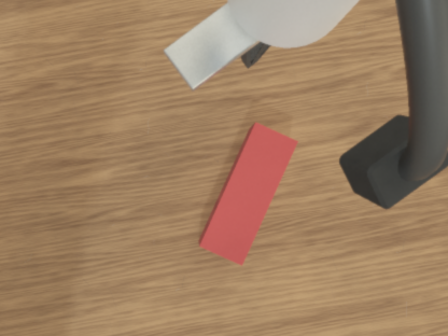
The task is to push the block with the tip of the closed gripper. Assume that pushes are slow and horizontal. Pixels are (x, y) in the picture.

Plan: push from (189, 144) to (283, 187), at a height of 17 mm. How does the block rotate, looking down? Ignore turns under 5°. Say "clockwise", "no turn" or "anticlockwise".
clockwise
